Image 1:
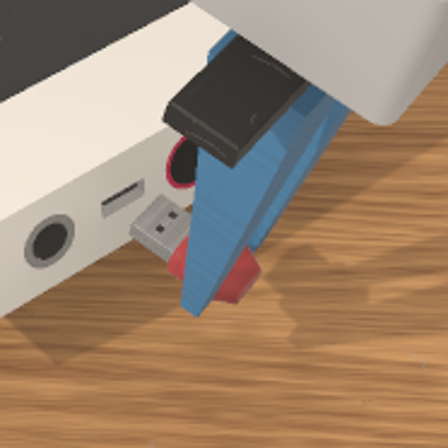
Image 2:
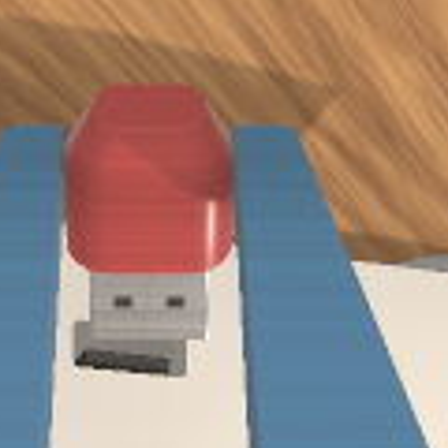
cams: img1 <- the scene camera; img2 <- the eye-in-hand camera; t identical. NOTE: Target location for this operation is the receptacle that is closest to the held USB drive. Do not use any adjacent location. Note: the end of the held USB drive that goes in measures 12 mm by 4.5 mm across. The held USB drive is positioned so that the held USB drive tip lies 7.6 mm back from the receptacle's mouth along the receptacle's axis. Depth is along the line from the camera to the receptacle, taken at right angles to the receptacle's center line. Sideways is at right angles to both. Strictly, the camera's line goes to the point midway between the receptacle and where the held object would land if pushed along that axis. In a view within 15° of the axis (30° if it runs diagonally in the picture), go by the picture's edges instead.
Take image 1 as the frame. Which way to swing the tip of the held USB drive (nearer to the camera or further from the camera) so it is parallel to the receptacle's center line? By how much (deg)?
26 degrees further
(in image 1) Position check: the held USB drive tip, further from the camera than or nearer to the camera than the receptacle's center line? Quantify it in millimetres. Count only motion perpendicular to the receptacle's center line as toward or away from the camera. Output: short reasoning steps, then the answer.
Image 1: tip at [144, 213], receptacle at [123, 198]
Image 2: tip at [149, 324], receptacle at [130, 348]
Let g be the gap along the axis, d the offset away from image 1's camera, and s the offset downward in image 1
s ≈ -0.3 mm
In image 1 it looks 6.0 mm out along the axis: 0.78 g + 0.63 d = 6.0
In image 2 it looks -0.2 mm across the axis (right is positive): -0.94 d + 0.34 s = -0.2
Solving: g = 7.6 mm, d = 0.1 mm
So: 0.1 mm further
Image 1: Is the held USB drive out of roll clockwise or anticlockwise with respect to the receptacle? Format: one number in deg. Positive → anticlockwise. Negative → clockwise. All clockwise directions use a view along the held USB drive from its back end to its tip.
-3
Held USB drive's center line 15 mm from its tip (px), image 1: [196, 250]
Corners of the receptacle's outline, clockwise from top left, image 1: [100, 202], [143, 177], [145, 194], [102, 219]
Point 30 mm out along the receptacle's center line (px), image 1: [205, 263]
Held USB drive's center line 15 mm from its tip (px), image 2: [149, 219]
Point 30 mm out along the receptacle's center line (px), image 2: [225, 236]
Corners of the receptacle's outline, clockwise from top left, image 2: [73, 319], [186, 332], [186, 378], [72, 366]
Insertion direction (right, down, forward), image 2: [-0.30, 0.54, 0.78]
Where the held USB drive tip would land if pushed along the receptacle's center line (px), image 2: [127, 349]
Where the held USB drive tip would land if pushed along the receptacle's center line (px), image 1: [124, 197]
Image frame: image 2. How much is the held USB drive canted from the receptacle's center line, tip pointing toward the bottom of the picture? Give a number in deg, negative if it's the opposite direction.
20
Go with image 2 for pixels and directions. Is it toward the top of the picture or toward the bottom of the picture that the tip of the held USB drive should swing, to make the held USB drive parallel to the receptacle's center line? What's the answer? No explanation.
Up
